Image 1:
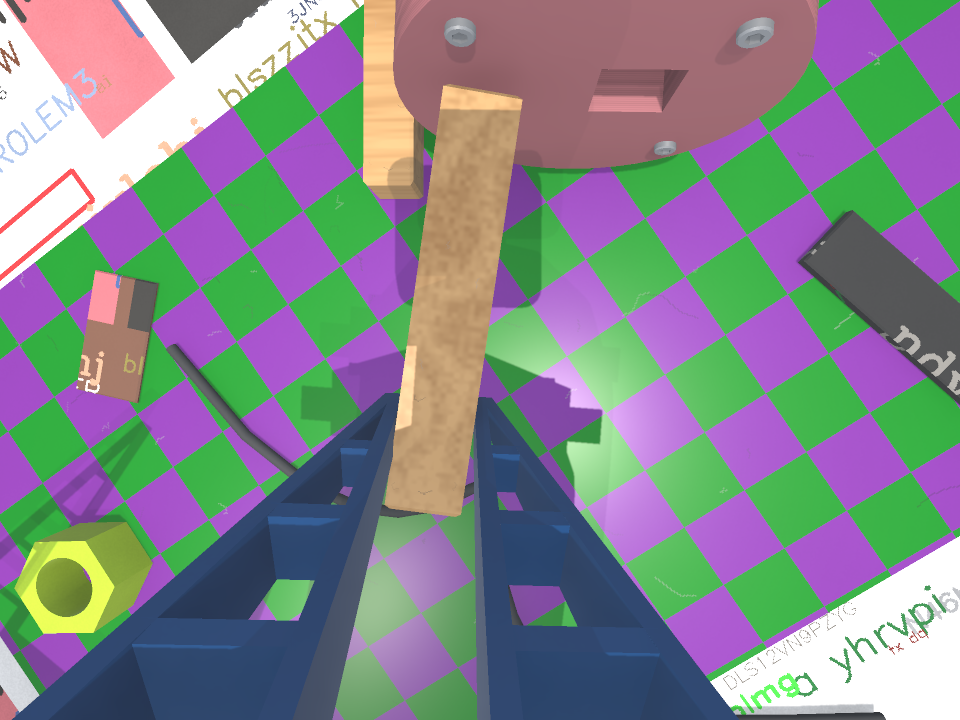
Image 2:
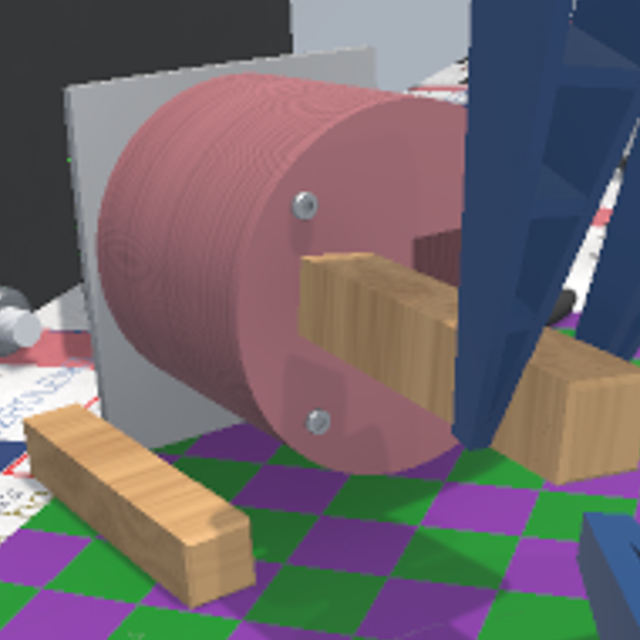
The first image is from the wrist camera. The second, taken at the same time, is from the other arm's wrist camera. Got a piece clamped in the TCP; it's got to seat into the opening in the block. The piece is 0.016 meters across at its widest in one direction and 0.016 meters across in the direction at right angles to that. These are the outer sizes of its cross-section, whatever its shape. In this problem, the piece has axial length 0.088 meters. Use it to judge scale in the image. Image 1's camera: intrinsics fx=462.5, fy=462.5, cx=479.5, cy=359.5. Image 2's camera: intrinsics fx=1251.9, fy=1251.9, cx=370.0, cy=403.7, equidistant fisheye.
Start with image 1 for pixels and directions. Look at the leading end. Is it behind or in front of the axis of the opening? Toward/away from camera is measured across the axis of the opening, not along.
In front
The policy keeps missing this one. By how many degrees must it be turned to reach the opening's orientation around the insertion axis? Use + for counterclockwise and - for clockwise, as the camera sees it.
7°
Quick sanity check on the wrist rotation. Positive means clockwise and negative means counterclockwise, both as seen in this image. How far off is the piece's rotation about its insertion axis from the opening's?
7°
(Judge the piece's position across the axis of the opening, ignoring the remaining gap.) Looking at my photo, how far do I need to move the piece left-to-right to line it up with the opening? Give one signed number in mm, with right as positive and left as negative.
+32.5 mm
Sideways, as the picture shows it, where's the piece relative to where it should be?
Too far left
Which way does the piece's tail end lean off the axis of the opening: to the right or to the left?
Left
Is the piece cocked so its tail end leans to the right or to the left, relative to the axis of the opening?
Left
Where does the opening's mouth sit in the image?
(634, 92)
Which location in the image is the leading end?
(481, 106)
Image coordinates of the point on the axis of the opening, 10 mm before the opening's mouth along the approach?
(631, 139)
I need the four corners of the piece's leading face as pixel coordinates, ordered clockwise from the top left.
(449, 84), (517, 96), (509, 126), (450, 116)
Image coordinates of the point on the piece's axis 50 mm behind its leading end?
(448, 335)
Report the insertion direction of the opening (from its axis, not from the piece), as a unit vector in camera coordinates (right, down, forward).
[0.05, -1.00, -0.05]
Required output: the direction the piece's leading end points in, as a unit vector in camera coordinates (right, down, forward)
[0.15, -0.99, -0.05]
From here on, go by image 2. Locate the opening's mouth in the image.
(444, 269)
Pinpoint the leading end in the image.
(332, 291)
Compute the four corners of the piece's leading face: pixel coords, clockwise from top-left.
(303, 260), (363, 256), (360, 321), (300, 327)
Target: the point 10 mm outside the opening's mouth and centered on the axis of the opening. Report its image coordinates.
(472, 278)
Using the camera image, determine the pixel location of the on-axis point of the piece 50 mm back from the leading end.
(468, 359)
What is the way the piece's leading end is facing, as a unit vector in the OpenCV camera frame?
[-0.49, -0.31, 0.82]
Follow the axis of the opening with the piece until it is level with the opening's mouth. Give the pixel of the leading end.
(319, 286)
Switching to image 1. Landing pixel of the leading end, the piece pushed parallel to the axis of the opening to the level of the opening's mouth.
(483, 83)
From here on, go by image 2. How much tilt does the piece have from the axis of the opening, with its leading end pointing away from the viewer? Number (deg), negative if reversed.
5
